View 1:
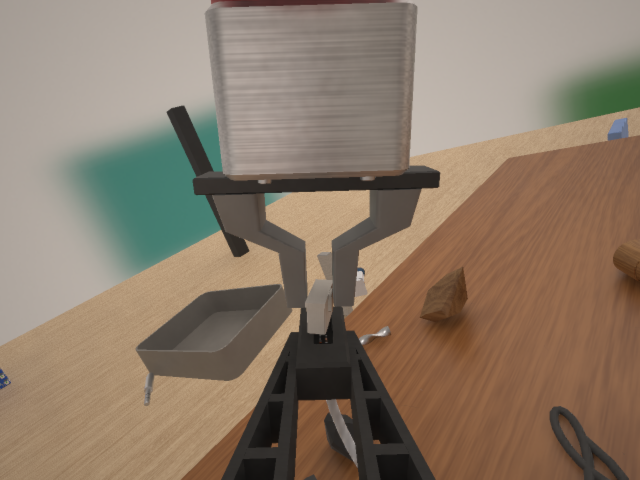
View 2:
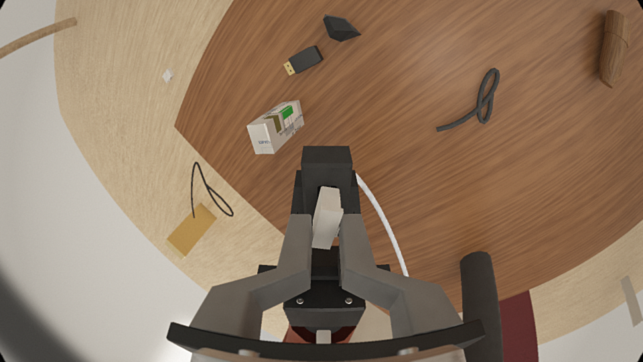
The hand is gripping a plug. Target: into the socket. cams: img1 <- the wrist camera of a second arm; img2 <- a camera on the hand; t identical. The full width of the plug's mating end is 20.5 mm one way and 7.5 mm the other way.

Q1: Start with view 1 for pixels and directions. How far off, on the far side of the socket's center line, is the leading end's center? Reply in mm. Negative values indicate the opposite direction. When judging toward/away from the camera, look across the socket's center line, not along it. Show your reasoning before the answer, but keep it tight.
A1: View 1: leading end at [320, 320], socket at [323, 329]
View 2: leading end at [325, 205], socket at [326, 204]
Let g be the gap along the axis, d the offset away from view 1's camera, and s the offset to the right in view 1
s ≈ -0.8 mm
In view 1 it looks 3.5 mm out along the axis: 0.84 g + 0.54 d = 3.5
In view 2 it looks 0.3 mm out along the axis: 0.68 g - 0.74 d + 0.03 s = 0.3
Solving: g = 2.8 mm, d = 2.1 mm
Answer: 2.1
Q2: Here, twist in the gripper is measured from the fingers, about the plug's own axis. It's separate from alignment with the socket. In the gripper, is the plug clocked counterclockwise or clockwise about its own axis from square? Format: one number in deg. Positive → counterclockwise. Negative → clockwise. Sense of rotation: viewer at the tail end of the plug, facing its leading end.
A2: -11
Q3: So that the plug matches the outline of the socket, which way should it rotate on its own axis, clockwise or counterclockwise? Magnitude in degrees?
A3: Counterclockwise, 11 degrees
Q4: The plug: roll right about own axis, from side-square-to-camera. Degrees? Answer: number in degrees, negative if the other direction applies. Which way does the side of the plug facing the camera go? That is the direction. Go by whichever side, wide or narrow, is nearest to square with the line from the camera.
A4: -11
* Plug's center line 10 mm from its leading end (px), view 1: [320, 300]
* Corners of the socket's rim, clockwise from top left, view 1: [313, 316], [331, 316], [333, 343], [313, 344]
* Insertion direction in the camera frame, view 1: [0.03, 0.95, 0.31]
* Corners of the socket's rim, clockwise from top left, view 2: [317, 185], [337, 185], [335, 221], [317, 221]
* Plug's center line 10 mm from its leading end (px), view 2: [325, 222]
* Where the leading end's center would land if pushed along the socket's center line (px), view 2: [325, 201]
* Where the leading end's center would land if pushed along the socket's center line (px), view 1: [321, 326]
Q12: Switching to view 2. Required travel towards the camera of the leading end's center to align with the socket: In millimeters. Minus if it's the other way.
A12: -2.1
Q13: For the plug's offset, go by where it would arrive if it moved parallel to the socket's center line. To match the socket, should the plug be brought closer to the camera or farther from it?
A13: Farther
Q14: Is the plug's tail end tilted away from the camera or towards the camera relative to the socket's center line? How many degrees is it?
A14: 0 degrees
